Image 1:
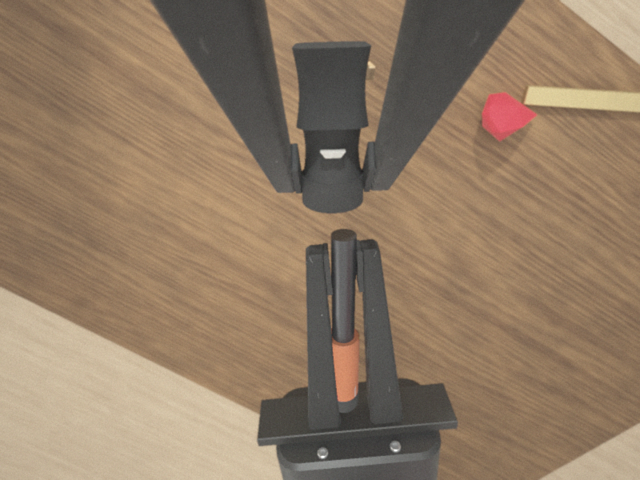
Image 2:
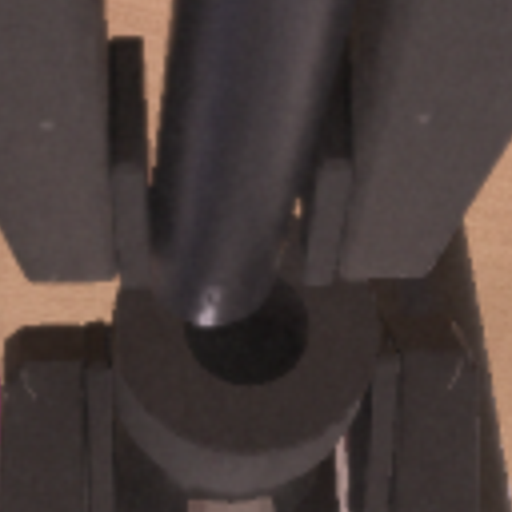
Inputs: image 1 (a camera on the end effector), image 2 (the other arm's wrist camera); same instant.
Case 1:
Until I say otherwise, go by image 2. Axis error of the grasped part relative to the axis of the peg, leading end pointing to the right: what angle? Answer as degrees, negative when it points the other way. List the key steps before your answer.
Leading end at [247, 326]
30 mm back along its center line: [216, 438]
If it were straight, that would be at [216, 438]
The difference has a component of 0.0 px to the right
At about 10.73 px/mm, that's 0.0 / 10.73 = 0.0 mm
Its back end leans asin(0.0 / 30) = 0° that way
=> 0

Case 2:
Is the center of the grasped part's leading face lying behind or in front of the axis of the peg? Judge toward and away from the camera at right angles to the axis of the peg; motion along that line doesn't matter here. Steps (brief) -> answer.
Image 2: leading end at [247, 326], peg at [210, 262]
Image 1: leading end at [332, 200], peg at [343, 235]
Let g be the gap along the axis, d the offset away from image 2's camera, and s the offset to the right in image 2
s ≈ 3.8 mm
In image 2 it looks 4.4 mm out along the axis: 0.39 g - 0.92 d + 0.03 s = 4.4
In image 1 it looks 12.1 mm out along the axis: 0.87 g + 0.47 d - 0.16 s = 12.1
Solving: g = 13.9 mm, d = 1.2 mm
=> Behind

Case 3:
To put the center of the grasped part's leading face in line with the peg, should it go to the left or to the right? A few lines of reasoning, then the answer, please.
Leading end at [247, 326], peg at [210, 262]
Gap along the axis ≈ 13.9 mm
Pushed straight on, it lands at [265, 258]
Its miss has a component of 52.6 px to the right
Scale that way ≈ 14.03 px/mm
Offset = 52.6 / 14.03 = 3.7 mm
=> Left

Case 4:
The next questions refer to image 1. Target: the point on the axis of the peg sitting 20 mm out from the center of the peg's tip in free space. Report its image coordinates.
[343, 184]

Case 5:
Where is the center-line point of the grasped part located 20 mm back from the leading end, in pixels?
[331, 143]

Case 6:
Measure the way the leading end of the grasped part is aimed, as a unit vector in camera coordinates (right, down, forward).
[0.03, 0.86, 0.50]

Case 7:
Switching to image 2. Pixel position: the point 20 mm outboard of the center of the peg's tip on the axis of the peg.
[191, 356]

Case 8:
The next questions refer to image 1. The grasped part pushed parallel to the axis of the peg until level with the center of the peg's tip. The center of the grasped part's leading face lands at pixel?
[332, 235]
